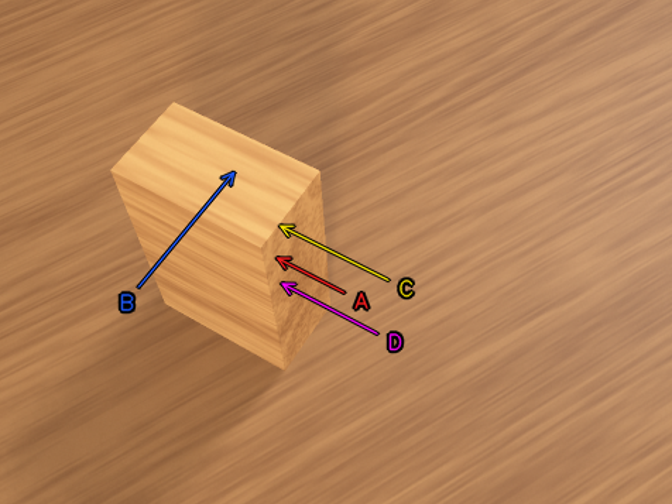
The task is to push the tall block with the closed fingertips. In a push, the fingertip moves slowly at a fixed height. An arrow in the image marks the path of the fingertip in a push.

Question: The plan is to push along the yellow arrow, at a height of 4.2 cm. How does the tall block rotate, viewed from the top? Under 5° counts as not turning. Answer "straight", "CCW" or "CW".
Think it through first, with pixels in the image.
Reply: The push goes from [388, 280] to [280, 226].
In the image, it goes mostly left.
The center of mass is at [233, 245].
The push's line passes above the center of mass.
Pushing left, above the center of mass, turns it counterclockwise.
Answer: CCW
